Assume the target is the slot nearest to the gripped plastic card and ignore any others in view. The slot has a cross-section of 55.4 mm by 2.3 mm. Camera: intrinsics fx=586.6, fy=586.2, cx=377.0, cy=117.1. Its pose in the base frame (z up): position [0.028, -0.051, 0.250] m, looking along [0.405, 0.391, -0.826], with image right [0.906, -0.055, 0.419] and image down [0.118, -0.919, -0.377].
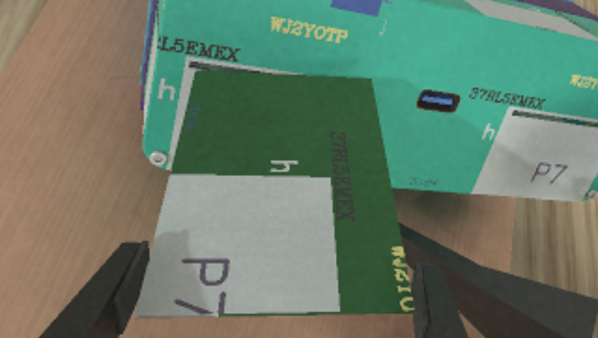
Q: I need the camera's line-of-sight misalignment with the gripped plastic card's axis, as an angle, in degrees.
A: 33°
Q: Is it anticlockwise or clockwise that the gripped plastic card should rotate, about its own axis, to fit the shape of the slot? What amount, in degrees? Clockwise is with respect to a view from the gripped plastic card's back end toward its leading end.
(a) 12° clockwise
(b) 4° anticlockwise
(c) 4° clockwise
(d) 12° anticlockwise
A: a
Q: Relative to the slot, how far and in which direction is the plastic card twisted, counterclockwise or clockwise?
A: It's twisted 12° counterclockwise.
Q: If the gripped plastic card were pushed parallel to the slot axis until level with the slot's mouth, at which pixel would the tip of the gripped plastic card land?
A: [280, 62]
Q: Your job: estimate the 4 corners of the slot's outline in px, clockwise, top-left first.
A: [190, 60], [355, 85], [353, 91], [188, 67]
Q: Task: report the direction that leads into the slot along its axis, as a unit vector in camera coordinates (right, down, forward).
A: [-0.31, -0.48, 0.82]
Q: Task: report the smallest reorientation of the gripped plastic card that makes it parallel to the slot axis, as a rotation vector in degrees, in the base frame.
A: [-11, 5, 7]
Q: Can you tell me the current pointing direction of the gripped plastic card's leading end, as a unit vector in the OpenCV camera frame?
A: [-0.11, -0.60, 0.79]
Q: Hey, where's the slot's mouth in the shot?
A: [276, 77]
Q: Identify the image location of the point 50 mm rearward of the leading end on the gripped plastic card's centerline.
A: [283, 186]
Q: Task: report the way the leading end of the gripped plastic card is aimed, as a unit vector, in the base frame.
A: [0.15, 0.87, -0.47]
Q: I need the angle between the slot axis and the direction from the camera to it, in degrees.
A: 27°
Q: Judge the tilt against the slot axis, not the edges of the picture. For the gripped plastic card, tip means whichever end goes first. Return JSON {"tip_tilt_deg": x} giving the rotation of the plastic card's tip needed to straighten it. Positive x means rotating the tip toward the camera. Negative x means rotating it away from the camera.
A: {"tip_tilt_deg": -4}
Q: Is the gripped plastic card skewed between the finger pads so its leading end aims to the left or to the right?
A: Left
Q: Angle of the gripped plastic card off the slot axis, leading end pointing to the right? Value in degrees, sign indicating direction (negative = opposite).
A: 13
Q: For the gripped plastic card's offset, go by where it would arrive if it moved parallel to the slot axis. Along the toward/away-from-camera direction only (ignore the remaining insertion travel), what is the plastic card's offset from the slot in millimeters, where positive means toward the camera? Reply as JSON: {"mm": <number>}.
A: {"mm": 4.4}
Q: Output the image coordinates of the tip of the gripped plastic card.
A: [285, 74]
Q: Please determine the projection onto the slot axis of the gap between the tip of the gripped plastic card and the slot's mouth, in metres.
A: 0.0096 m
